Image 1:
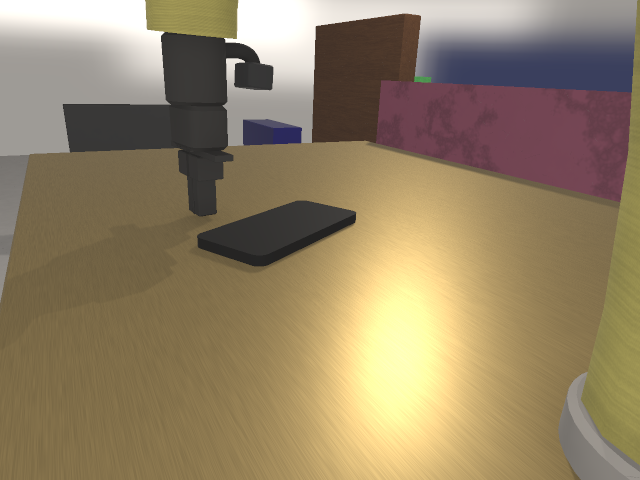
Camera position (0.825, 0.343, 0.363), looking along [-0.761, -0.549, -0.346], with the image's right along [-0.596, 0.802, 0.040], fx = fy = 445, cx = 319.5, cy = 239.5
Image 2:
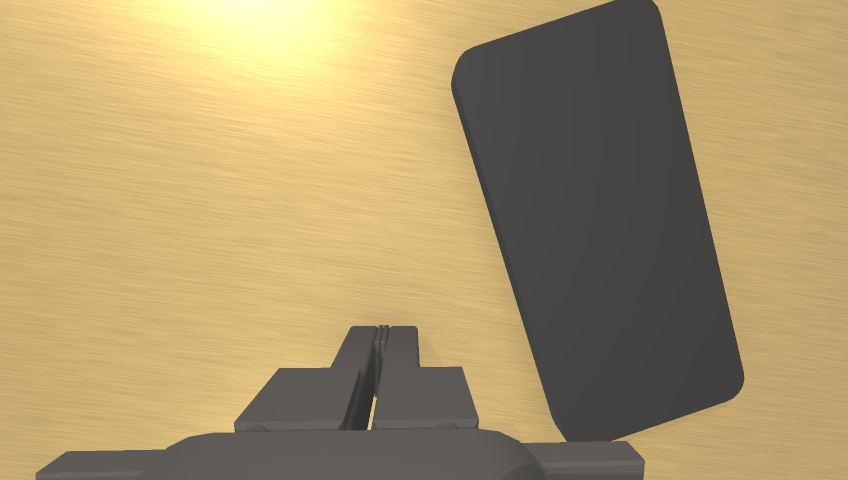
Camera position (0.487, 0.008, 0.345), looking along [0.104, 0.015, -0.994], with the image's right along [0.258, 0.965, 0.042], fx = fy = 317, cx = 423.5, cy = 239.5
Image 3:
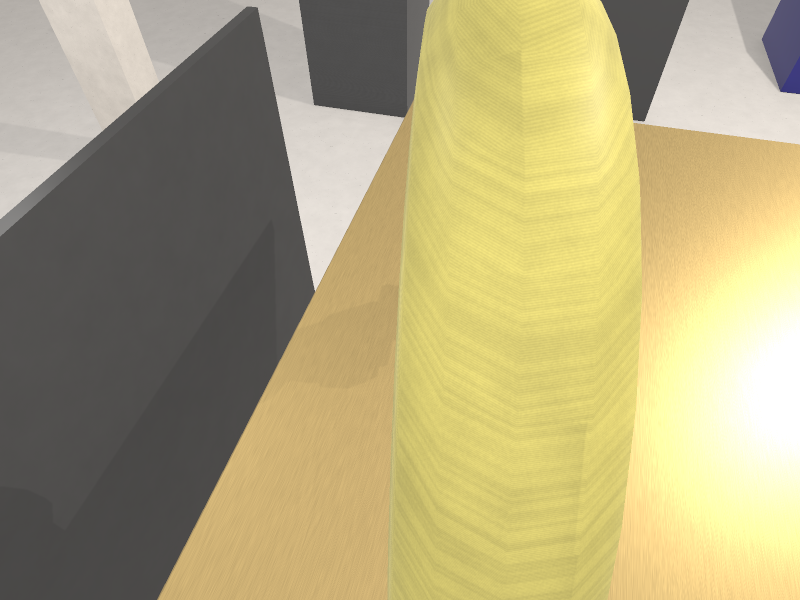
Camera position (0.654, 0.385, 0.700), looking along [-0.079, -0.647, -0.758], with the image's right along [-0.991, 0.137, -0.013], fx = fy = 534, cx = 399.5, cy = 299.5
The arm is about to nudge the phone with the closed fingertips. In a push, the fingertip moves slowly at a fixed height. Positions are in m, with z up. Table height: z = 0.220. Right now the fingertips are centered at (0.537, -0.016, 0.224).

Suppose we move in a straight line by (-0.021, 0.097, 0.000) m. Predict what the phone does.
It slides along with almost no turn.

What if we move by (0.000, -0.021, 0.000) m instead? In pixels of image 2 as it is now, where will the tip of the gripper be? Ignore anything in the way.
(332, 363)
